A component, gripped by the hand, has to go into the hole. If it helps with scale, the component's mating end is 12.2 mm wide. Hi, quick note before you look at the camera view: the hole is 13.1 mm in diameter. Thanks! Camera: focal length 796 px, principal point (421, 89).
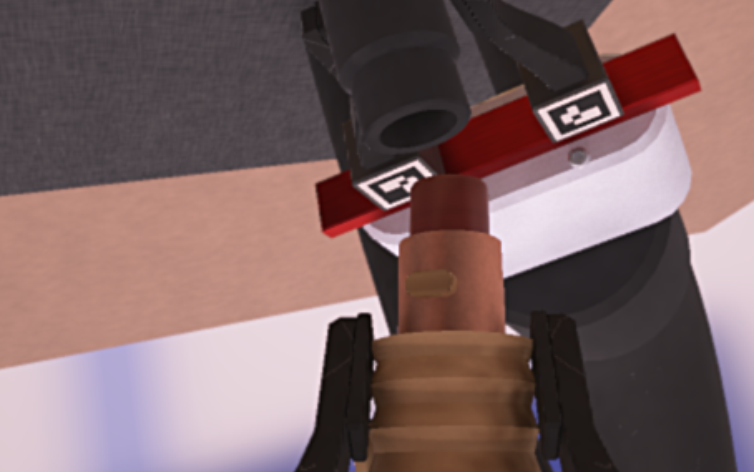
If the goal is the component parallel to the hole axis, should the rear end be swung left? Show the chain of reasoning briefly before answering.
Tip at (449, 186)
30 mm back along its center line: (452, 392)
If it were straight, that would be at (508, 384)
The difference has a component of 56.1 px left
At about 7.22 px/mm, that's 56.1 / 7.22 = 7.8 mm
Its rear end leans asin(7.8 / 30) = 15° that way, so its tip points right
Final answer: No
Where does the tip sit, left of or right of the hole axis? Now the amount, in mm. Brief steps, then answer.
Tip at (449, 186), hole at (418, 129)
Gap along the axis ≈ 10.7 mm
Pushed straight in, it lands at (430, 126)
Its miss has a component of 12.7 px right
Scale that way ≈ 6.21 px/mm
Offset = 12.7 / 6.21 = 2.0 mm
Final answer: 2.0 mm right
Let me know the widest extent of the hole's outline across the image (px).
81
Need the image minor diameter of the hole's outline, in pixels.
33
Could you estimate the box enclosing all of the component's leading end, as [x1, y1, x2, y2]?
[411, 174, 486, 198]
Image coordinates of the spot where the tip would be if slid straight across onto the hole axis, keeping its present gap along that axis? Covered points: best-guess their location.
(436, 190)
